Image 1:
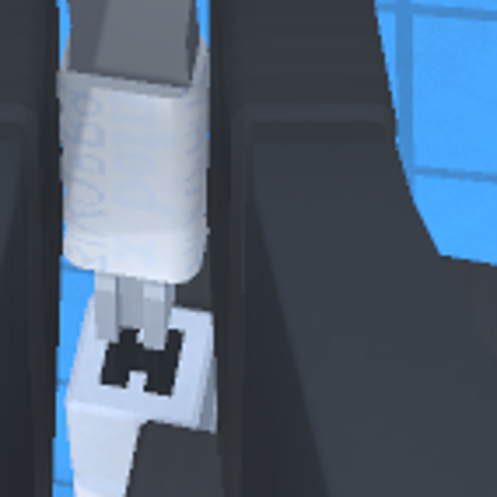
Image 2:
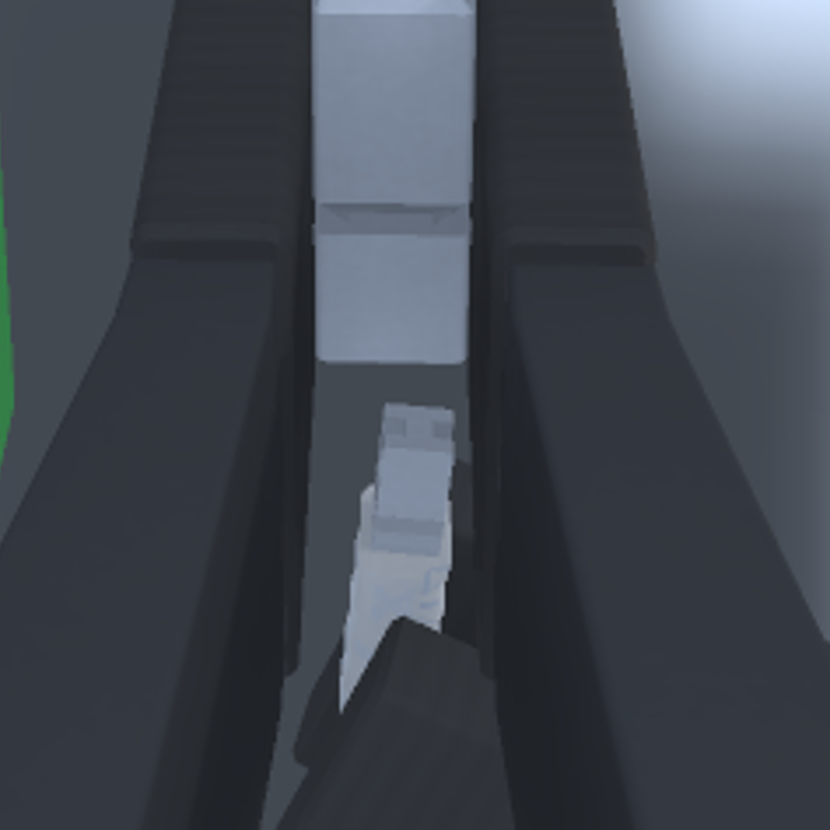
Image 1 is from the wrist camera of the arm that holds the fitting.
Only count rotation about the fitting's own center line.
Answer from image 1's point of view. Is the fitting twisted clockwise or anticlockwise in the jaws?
Clockwise
